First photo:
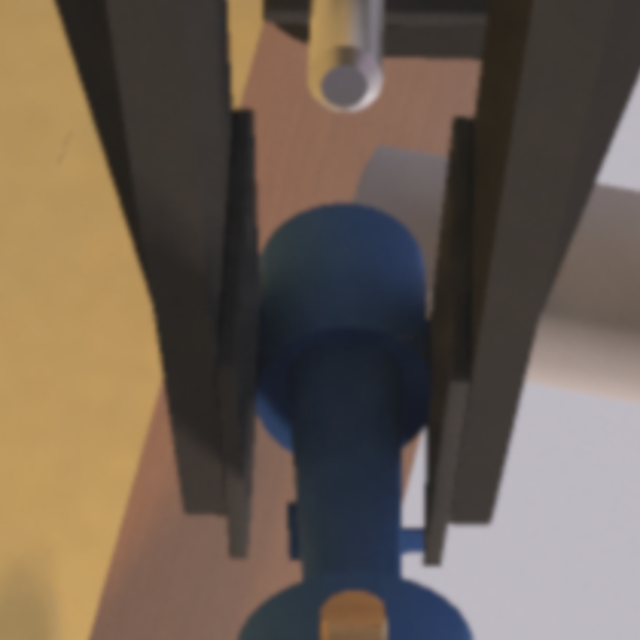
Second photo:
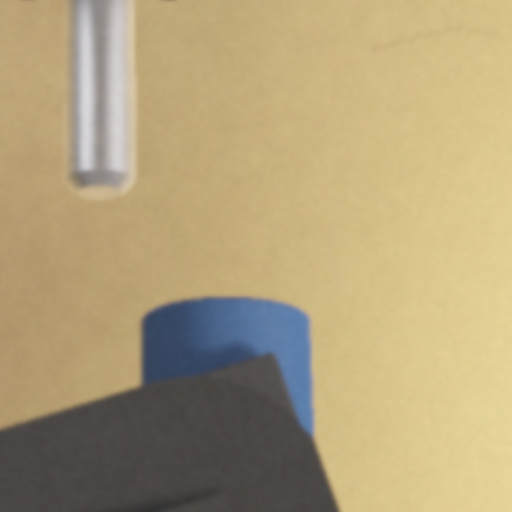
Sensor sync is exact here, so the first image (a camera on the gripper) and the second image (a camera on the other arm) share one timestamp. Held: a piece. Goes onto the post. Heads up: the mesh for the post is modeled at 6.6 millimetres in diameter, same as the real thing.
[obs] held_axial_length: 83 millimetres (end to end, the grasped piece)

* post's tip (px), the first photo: [344, 86]
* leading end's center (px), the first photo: [340, 271]
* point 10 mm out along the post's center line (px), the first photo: [341, 153]
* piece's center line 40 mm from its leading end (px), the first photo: [352, 598]
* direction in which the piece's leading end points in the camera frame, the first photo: [-0.01, -0.76, 0.65]
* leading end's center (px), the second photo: [225, 318]
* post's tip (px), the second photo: [99, 193]
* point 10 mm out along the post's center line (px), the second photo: [99, 300]
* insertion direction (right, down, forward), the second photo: [0.00, -0.94, 0.33]
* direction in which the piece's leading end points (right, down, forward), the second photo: [0.02, -0.92, 0.38]
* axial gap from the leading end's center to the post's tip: 11.7 mm
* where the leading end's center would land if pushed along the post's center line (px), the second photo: [221, 192]
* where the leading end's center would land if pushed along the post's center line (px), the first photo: [344, 193]

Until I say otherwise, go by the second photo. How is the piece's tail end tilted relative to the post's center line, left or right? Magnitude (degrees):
left, 1 degree

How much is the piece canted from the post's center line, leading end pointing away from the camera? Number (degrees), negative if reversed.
3
